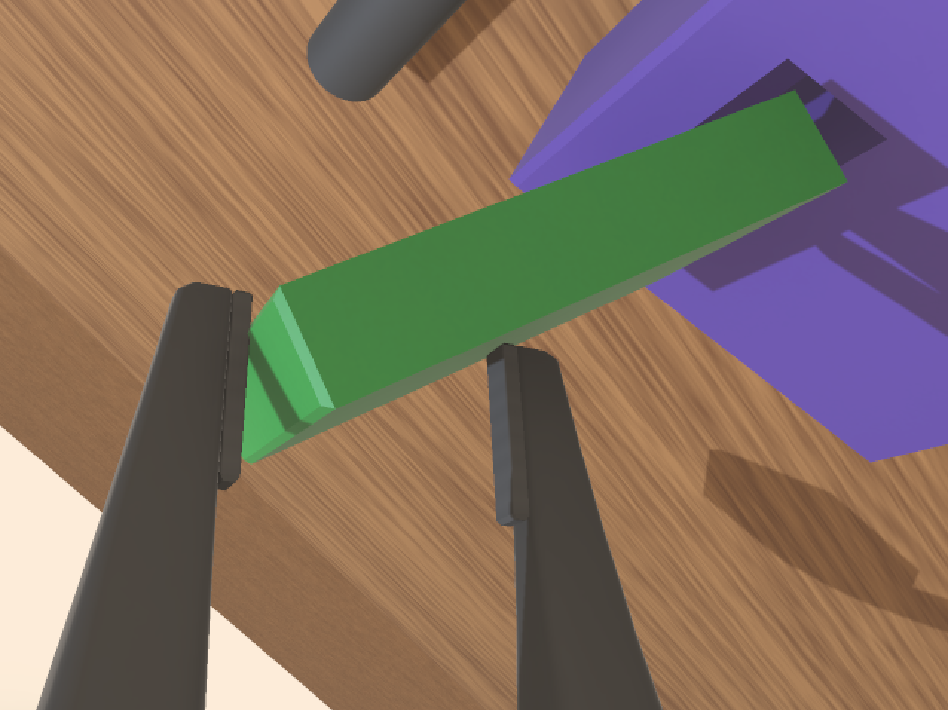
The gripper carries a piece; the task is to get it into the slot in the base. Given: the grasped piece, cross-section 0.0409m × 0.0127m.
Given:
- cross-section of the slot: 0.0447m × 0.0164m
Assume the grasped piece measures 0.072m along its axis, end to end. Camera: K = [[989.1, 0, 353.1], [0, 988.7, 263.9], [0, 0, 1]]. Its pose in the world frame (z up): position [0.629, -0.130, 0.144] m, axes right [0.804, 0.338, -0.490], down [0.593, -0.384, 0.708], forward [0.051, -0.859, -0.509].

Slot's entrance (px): (717,177)
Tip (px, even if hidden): (720,196)
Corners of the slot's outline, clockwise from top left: (586,207), (787,58), (887,139), (663,268)
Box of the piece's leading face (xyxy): [627, 97, 843, 273]
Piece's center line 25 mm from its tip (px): (581,254)
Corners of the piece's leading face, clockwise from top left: (627,211), (798,97), (843,175), (659,273)
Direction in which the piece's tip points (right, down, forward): [0.86, -0.33, 0.38]
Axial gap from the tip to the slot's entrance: 5.5 mm
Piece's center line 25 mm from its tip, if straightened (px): (661,329)
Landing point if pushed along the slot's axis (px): (732,170)
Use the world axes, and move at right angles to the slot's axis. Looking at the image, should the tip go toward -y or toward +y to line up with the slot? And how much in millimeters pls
-y, 2.9 mm
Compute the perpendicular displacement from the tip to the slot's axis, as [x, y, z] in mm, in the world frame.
[-0.4, -2.9, 0.0]
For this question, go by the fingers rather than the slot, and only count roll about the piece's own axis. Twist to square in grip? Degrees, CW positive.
+11°
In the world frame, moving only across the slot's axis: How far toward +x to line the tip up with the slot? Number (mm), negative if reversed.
-0.4
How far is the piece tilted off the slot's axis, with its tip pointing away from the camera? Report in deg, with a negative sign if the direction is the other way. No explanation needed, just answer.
8
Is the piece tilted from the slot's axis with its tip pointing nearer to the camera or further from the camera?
Further
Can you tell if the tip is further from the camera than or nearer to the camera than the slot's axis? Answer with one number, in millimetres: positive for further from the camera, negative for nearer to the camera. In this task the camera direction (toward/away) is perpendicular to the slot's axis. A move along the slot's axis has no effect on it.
-2.5
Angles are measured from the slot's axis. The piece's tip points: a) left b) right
b
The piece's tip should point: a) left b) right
a
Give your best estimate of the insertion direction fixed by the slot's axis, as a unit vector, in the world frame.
[0.00, 0.00, -1.00]
